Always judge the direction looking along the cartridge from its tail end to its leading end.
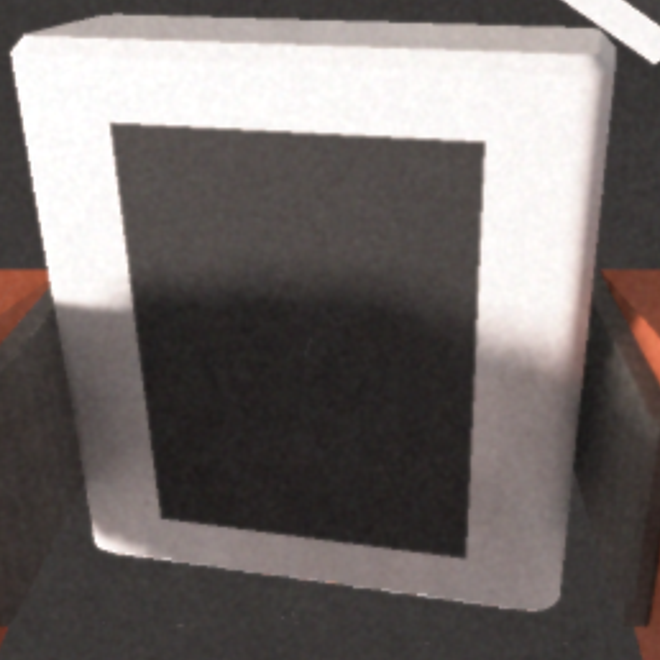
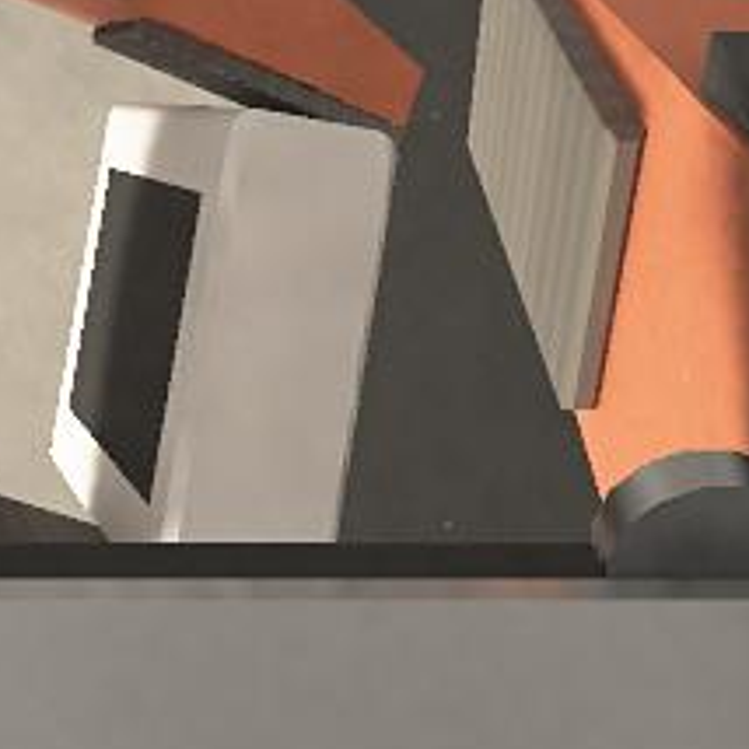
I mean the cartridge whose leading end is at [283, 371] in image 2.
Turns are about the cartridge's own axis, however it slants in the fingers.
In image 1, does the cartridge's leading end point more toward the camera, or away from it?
Away

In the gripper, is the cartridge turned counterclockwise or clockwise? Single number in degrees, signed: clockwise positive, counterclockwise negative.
12

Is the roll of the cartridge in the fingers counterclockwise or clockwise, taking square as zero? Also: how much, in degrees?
Clockwise, 12°
